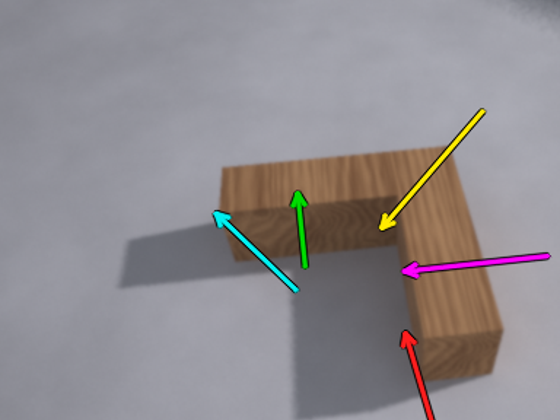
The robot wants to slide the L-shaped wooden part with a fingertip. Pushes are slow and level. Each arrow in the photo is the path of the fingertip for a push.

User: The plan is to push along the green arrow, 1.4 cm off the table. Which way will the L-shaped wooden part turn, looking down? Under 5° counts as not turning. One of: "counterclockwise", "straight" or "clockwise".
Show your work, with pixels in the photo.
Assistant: The push goes from (305, 266) to (297, 193).
In the photo, it goes mostly up.
The center of mass is at (380, 233).
The push's line passes left of the center of mass.
Pushing up, left of the center of mass, turns it clockwise.
Answer: clockwise
